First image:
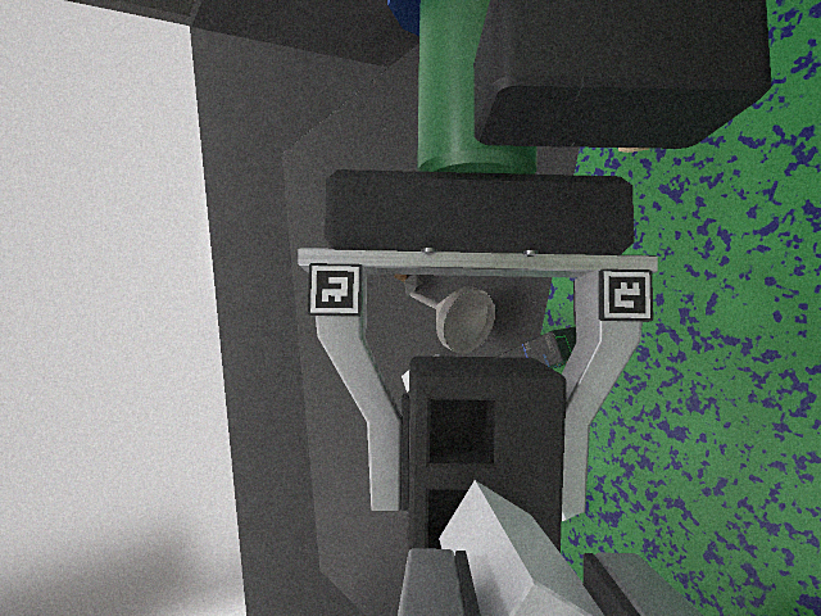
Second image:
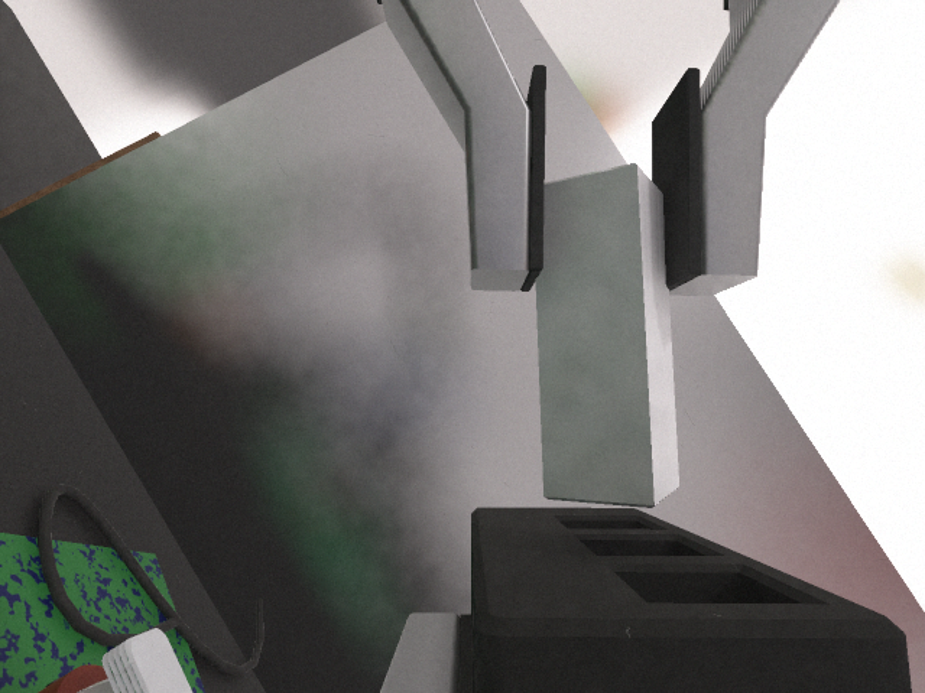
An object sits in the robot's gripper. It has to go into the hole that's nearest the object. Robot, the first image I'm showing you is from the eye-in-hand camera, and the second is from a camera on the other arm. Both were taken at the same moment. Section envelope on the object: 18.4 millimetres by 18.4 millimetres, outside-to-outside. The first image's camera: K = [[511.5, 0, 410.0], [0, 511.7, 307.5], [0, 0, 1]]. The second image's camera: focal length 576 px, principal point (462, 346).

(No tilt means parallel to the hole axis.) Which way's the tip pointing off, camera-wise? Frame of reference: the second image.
Away from the camera.
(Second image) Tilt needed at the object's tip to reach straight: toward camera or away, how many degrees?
Toward, 5°
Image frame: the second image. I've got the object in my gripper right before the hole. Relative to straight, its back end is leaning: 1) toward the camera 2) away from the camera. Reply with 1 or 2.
1
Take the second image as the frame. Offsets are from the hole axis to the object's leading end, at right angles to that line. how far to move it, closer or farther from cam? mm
farther, 4.9 mm
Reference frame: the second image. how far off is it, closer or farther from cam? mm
closer, 4.9 mm
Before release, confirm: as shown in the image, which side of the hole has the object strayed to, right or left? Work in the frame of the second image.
Left
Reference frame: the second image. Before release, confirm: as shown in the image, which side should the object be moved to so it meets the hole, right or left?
Right
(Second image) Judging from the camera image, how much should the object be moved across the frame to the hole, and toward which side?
4.4 mm toward the right
